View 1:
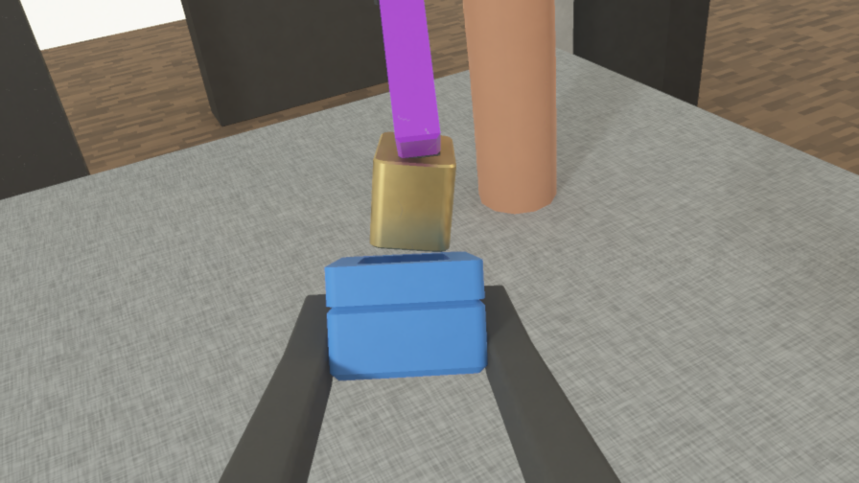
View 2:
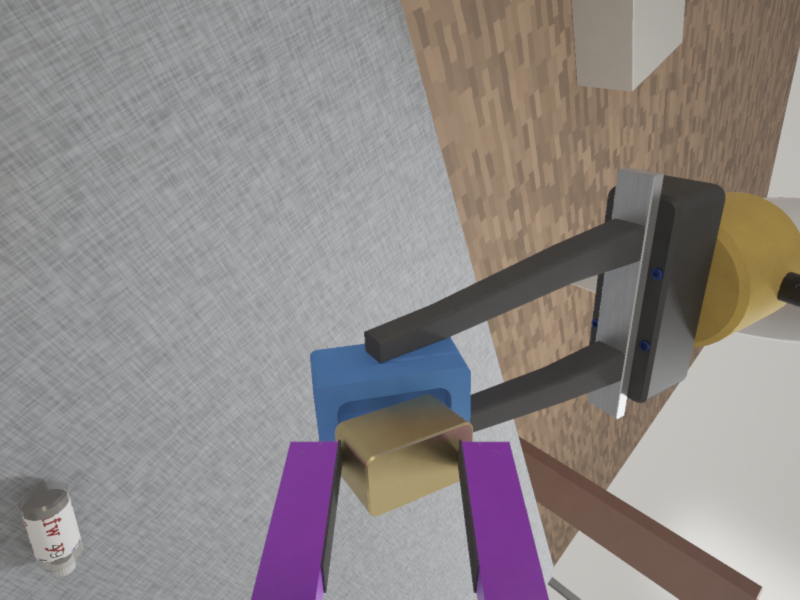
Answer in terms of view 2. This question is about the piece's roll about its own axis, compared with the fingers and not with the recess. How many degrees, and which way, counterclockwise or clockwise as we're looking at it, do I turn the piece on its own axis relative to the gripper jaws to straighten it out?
3 degrees clockwise
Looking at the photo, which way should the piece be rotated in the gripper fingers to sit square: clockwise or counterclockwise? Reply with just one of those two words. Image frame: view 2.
clockwise
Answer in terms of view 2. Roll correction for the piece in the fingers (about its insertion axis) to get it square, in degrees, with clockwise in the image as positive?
3°
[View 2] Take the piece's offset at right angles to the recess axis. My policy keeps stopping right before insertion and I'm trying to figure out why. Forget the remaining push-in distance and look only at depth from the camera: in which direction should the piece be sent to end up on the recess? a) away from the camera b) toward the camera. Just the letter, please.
a
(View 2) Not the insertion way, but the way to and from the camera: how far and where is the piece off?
3 mm too close to the camera
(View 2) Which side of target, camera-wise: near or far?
Near.
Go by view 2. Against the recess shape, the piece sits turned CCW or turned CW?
CW
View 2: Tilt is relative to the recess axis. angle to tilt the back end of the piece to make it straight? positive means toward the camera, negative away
-3°
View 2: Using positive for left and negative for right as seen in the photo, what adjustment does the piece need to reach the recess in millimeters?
-3 mm
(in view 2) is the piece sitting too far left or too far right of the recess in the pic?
too far left
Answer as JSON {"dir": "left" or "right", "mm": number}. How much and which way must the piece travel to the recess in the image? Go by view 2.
{"dir": "right", "mm": 3}
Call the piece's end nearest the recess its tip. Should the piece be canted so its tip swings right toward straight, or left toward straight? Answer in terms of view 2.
Right
